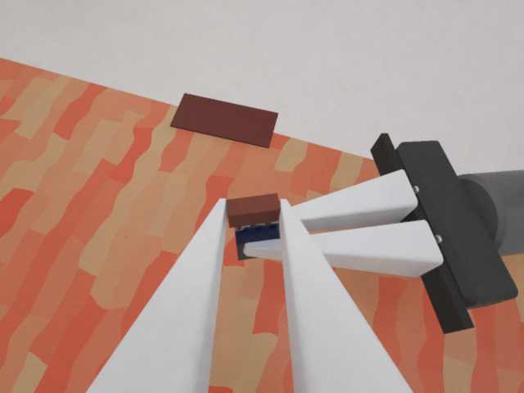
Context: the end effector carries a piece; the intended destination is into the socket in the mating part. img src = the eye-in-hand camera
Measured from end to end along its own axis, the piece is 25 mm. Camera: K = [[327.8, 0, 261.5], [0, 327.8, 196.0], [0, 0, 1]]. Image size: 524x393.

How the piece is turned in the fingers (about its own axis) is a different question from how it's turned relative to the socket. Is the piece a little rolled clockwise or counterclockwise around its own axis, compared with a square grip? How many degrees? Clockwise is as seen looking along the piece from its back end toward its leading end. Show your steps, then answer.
Across its leading end, its midline runs from (235, 228) to (270, 223)
Square in the fingers, that would run from (235, 225) to (270, 225)
So it's rolled about 9° counterclockwise
Answer: 9° counterclockwise

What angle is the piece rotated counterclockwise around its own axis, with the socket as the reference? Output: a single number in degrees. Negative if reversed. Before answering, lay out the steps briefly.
Across its leading end, its midline runs from (235, 228) to (270, 223)
Matched to the socket, that would run from (235, 228) to (270, 223)
So it's rolled about 0°
Answer: 0

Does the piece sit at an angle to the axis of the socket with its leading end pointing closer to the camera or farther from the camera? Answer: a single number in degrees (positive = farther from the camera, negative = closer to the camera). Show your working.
If it were straight, the piece would be seen about 24° from end-on
It's seen about 24° from end-on
Its back end leans 24 - 24 = 0°
Answer: 0
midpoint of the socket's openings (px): (257, 226)
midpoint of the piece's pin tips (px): (252, 225)
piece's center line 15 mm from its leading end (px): (253, 213)
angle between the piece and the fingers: 61°
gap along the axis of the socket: 0.2 mm
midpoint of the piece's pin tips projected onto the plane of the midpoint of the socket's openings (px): (252, 225)
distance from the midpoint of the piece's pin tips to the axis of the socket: 2.5 mm
